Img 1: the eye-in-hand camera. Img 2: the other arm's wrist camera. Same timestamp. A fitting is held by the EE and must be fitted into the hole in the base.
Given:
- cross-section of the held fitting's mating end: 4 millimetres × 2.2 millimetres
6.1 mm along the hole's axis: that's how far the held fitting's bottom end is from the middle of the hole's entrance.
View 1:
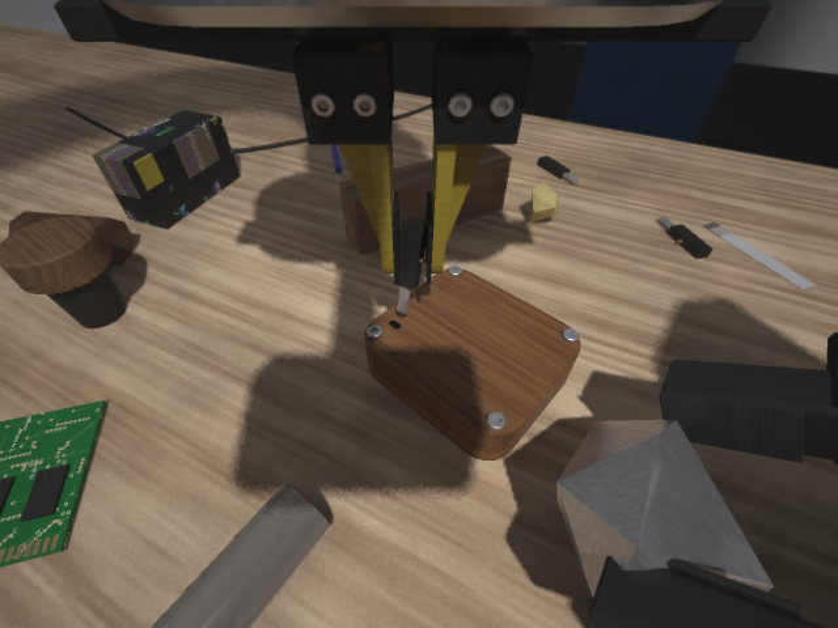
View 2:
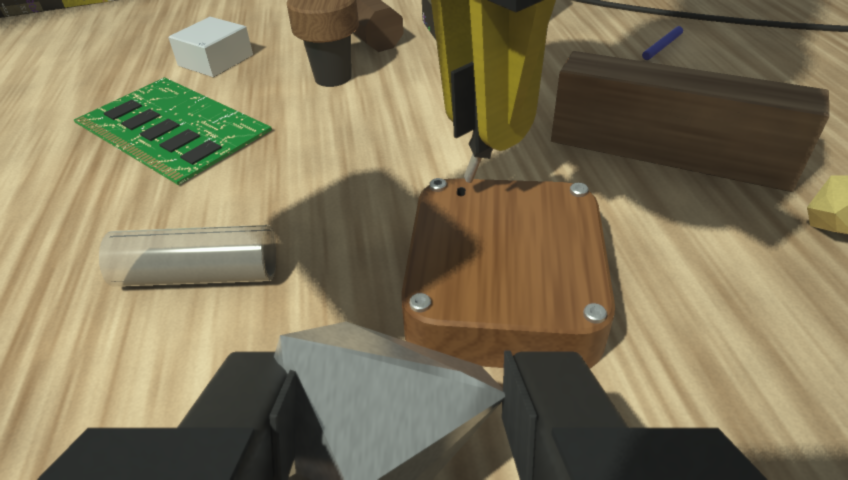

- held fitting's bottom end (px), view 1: (402, 311)
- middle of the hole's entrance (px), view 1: (394, 324)
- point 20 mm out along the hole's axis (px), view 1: (392, 280)
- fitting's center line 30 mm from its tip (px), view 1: (416, 223)
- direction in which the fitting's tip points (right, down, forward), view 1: [-0.15, 0.85, 0.50]
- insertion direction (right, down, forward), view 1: [0.00, 0.69, 0.72]
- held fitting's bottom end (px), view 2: (468, 179)
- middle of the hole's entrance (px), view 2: (461, 191)
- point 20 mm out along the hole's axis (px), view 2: (461, 135)
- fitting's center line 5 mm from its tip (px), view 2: (473, 165)
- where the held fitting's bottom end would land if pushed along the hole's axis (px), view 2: (467, 195)
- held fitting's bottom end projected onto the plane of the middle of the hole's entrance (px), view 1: (402, 323)
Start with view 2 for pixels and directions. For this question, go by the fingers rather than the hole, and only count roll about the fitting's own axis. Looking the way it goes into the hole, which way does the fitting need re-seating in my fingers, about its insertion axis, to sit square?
Counterclockwise
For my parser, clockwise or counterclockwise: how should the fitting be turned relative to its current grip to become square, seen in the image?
counterclockwise
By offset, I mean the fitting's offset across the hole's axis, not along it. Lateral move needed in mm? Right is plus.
-2.0 mm
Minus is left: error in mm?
2.0 mm
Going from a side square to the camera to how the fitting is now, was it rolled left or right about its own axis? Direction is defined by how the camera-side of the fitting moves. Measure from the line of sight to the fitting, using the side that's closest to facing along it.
right
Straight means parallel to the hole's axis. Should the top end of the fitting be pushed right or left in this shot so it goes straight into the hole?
Left.
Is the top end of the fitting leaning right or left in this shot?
Right.
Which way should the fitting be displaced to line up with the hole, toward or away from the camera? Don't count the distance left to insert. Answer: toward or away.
away
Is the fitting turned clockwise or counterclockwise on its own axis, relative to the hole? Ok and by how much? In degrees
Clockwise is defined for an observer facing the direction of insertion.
Unclear from this view: probably between 6° clockwise and 23° counterclockwise. I'd look again from closer, or from another side.
